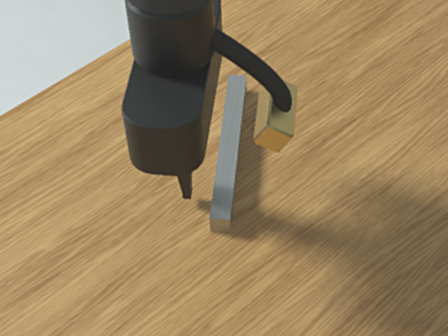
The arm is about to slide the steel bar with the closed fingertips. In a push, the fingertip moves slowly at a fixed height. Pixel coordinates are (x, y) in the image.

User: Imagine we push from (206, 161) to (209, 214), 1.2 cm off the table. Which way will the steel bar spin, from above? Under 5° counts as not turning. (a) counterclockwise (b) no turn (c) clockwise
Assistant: b
